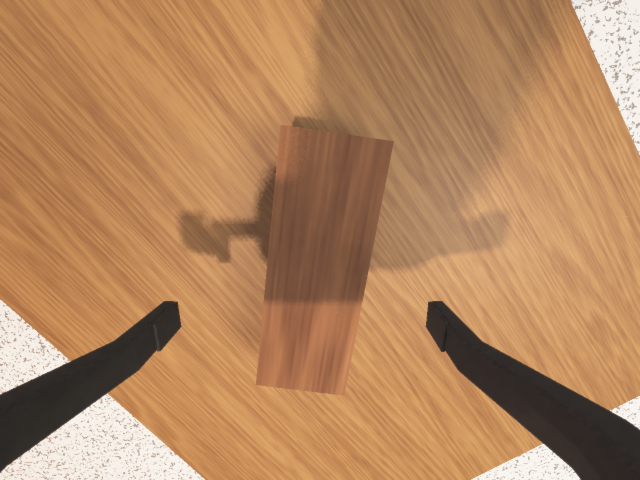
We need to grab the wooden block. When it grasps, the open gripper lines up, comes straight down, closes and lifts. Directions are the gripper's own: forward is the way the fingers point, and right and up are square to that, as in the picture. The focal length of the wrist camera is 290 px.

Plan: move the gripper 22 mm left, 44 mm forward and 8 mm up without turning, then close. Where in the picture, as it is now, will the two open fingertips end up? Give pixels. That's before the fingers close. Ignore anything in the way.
(176, 263) and (363, 263)

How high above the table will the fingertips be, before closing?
17 mm

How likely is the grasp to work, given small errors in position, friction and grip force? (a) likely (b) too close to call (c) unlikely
b

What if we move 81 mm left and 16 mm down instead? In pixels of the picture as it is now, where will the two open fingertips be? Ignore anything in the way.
(9, 346) and (245, 346)

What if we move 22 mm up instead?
(173, 268) and (431, 267)

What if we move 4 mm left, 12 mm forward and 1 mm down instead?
(183, 303) and (408, 303)

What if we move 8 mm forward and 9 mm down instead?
(190, 321) and (419, 321)
